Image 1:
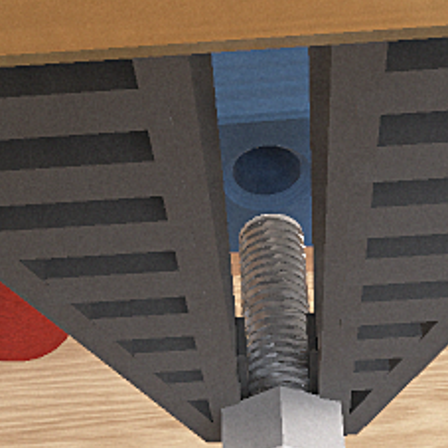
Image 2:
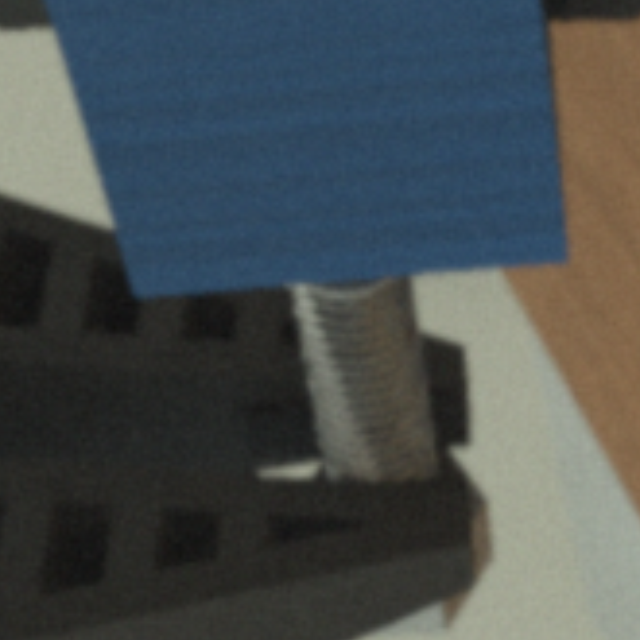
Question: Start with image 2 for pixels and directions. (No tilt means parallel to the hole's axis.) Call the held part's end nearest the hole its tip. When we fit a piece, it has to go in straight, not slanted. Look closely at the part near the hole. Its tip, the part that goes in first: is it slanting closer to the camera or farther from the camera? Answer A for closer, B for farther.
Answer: A
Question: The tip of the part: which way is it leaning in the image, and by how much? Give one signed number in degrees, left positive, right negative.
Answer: -2°
